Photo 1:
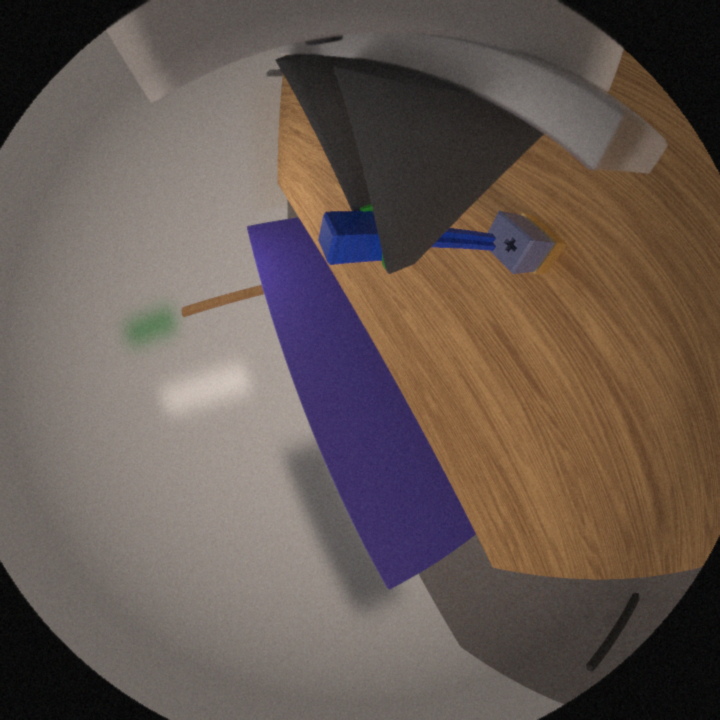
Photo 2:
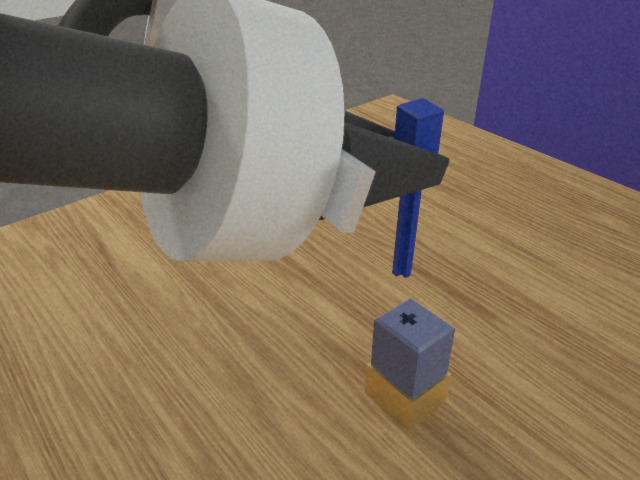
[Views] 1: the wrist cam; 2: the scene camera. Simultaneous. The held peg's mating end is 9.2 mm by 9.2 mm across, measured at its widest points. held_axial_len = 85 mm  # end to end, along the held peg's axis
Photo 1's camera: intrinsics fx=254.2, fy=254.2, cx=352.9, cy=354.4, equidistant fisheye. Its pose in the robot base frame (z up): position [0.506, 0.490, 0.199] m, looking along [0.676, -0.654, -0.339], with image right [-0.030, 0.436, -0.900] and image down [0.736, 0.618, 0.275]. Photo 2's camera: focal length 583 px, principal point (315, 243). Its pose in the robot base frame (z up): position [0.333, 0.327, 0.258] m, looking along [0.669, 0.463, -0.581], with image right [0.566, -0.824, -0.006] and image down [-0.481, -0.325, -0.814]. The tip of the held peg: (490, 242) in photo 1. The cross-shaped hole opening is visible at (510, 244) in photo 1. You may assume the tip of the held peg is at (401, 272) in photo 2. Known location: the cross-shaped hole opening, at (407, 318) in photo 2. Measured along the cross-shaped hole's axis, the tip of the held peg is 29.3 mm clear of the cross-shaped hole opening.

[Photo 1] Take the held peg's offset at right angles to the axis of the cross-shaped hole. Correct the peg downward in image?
Yes
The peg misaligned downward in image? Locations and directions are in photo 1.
No
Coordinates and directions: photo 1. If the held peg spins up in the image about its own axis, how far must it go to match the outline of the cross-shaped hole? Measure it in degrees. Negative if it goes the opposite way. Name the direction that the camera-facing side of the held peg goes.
9
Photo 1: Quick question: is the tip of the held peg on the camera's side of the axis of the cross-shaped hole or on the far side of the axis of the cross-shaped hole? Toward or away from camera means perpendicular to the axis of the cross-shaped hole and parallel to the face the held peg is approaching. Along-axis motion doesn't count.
camera's side
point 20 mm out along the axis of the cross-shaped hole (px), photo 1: (492, 244)
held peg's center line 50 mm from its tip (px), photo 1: (413, 236)
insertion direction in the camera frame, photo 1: [0.90, -0.28, 0.34]
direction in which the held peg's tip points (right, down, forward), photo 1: [0.91, -0.22, 0.35]
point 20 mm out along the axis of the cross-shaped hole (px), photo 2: (411, 287)
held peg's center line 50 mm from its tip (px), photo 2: (411, 183)
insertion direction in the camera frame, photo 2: [0.01, 0.81, 0.58]
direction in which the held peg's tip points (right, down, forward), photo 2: [0.01, 0.78, 0.63]
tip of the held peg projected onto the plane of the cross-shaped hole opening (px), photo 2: (397, 318)
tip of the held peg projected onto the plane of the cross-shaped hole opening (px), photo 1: (517, 243)
